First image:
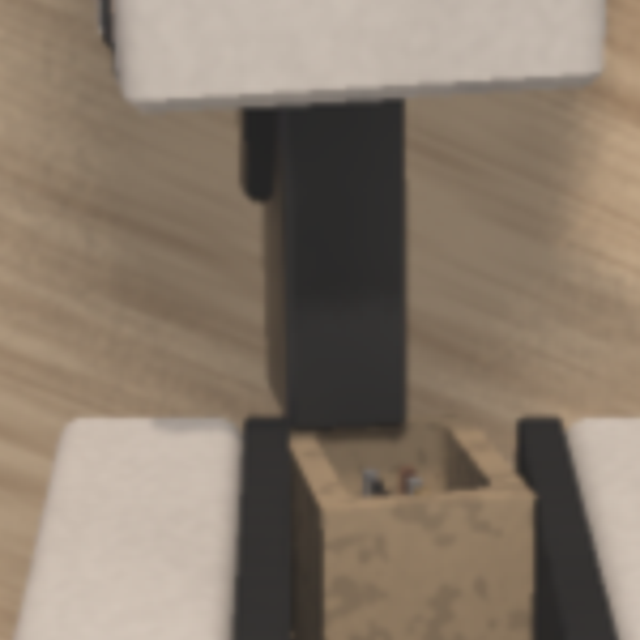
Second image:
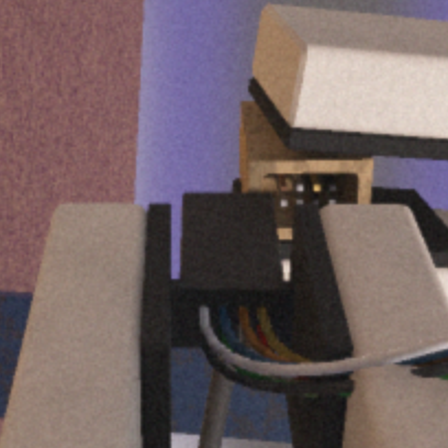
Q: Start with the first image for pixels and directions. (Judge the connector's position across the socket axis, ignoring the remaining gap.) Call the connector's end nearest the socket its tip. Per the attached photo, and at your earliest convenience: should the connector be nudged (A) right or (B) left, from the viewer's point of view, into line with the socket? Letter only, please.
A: A

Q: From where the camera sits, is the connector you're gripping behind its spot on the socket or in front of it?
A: Behind

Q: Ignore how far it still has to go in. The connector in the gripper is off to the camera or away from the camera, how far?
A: Away from the camera, 9.6 mm.

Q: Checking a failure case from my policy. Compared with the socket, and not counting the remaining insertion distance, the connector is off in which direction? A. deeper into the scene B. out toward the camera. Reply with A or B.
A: A
